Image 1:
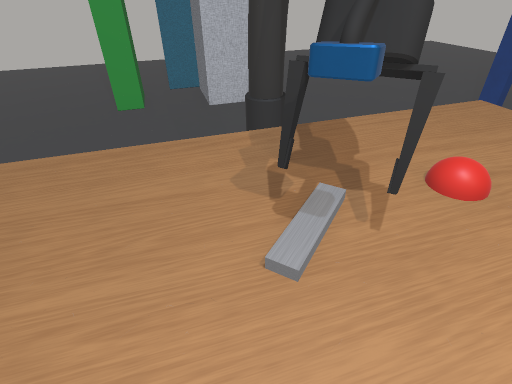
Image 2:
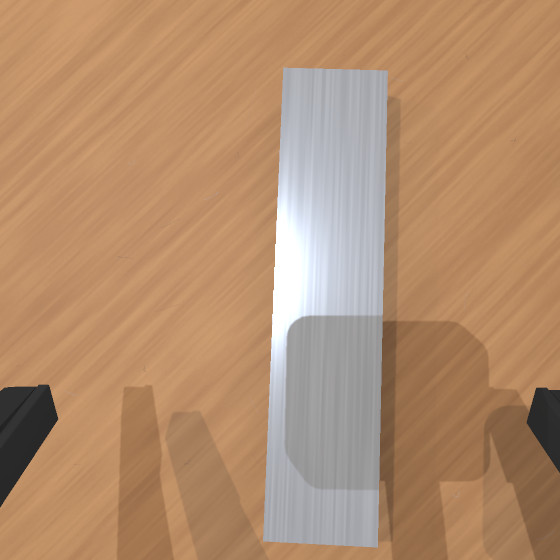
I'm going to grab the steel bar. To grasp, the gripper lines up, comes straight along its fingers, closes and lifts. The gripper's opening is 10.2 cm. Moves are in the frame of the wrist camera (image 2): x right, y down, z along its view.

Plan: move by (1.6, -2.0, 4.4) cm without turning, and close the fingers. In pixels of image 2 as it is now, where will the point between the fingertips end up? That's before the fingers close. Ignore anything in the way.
(338, 301)

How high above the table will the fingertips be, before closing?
0.7 cm

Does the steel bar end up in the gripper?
Yes.
